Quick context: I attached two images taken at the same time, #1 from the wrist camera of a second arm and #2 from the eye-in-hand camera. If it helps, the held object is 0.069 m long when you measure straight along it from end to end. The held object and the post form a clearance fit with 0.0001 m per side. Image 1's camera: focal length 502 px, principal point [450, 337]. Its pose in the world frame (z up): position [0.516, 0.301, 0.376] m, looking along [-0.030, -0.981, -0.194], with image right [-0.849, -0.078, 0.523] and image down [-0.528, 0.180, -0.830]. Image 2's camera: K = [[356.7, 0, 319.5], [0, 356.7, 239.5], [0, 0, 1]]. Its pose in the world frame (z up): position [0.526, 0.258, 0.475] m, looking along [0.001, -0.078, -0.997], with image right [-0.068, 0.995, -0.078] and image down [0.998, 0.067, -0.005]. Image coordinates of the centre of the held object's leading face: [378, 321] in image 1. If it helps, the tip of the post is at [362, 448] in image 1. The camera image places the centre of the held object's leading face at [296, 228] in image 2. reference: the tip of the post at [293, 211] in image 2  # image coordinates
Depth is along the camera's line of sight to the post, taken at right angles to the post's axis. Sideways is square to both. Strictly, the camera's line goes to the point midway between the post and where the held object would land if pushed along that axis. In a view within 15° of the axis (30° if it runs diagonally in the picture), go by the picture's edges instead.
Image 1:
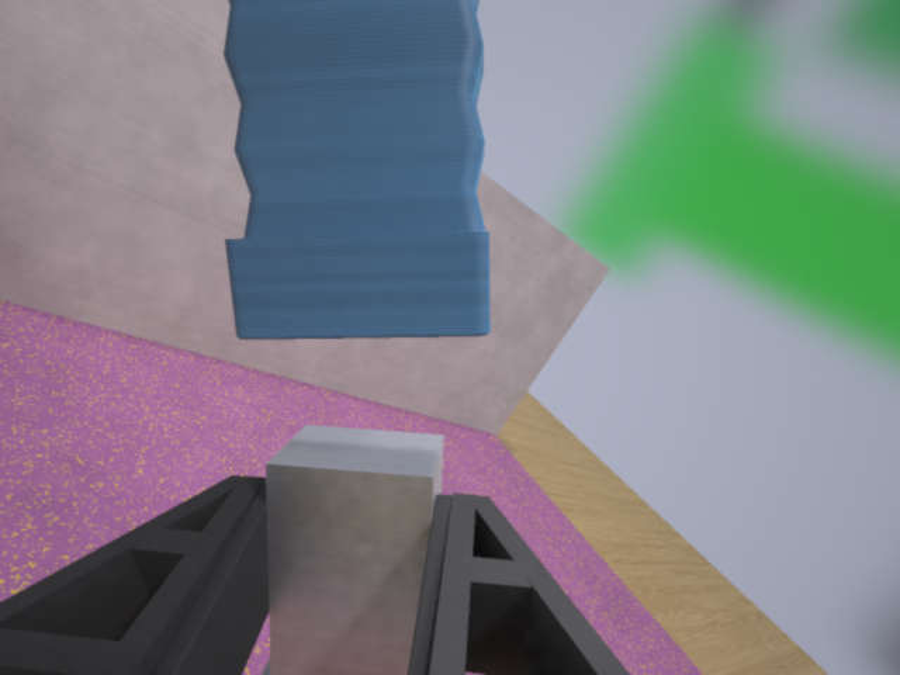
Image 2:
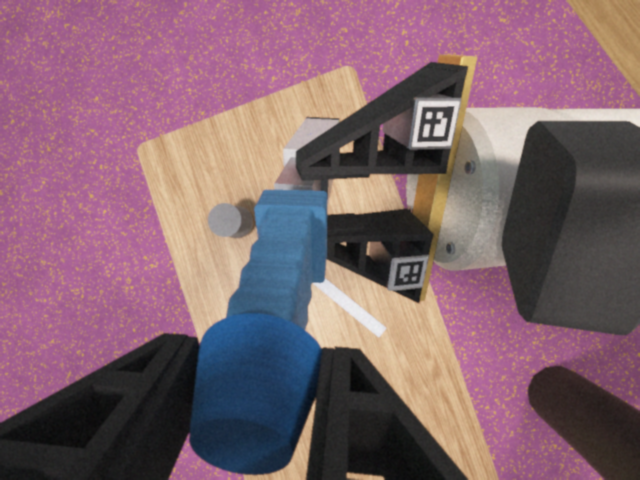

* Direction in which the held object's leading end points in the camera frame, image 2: [0.07, -0.54, 0.84]
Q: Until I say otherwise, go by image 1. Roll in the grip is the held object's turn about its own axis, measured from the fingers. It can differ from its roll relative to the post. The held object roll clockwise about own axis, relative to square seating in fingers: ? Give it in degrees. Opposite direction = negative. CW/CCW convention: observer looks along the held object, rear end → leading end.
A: 0
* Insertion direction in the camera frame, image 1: [-0.04, 0.98, 0.18]
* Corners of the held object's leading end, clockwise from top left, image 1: [231, 340], [298, 311], [488, 307], [490, 337]
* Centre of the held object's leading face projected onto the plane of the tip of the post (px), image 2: [304, 205]
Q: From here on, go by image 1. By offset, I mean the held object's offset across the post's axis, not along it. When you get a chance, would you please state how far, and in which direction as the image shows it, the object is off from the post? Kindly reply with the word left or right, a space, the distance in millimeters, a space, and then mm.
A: right 1.7 mm
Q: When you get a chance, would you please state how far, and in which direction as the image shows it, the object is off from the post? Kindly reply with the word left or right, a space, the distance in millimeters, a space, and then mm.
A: right 1.7 mm
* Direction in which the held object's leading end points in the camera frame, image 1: [0.03, 0.98, 0.21]
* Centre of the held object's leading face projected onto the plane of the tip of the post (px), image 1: [375, 461]
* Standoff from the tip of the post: 18.3 mm
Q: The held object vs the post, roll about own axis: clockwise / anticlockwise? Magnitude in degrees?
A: Anticlockwise, 1 degree
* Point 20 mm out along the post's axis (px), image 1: [364, 303]
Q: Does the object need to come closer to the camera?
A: No.
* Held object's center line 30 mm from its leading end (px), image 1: [362, 53]
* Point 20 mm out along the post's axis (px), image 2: [283, 237]
